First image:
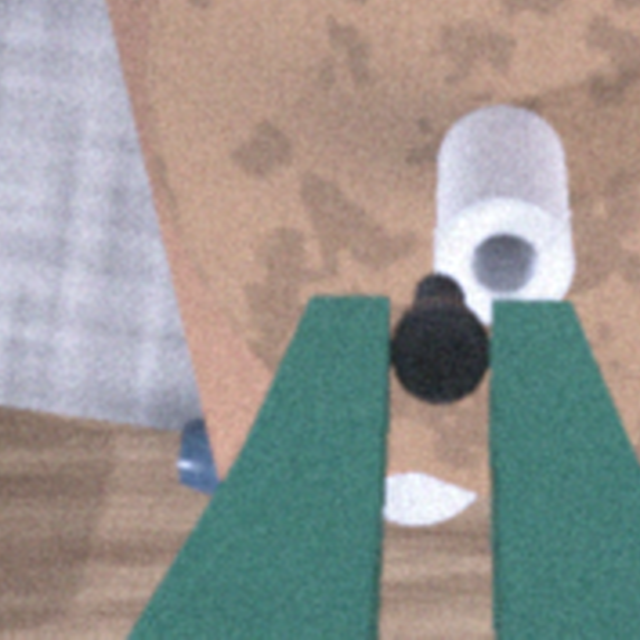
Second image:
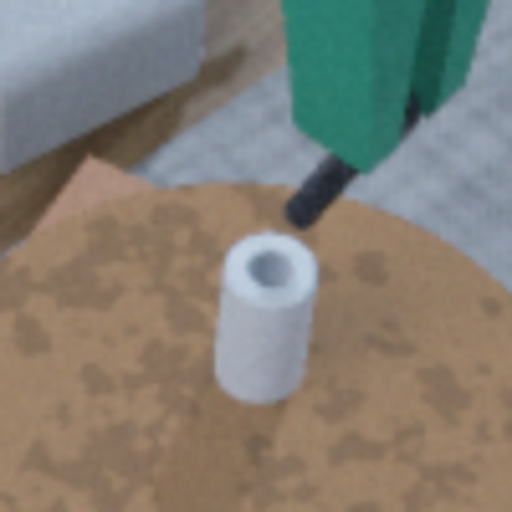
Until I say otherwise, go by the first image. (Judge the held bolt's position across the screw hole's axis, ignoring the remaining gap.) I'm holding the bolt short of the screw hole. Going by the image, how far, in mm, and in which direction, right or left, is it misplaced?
3.6 mm, left
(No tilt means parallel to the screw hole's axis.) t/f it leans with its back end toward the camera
true
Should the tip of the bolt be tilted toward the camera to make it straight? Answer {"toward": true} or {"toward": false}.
{"toward": true}
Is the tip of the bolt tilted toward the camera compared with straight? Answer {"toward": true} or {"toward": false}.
{"toward": false}
